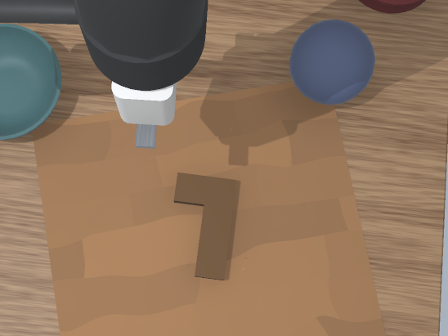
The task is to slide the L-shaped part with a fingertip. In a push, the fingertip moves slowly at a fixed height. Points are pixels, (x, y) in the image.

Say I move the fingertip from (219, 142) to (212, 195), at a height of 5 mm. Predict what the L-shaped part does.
It slides along with almost no turn.
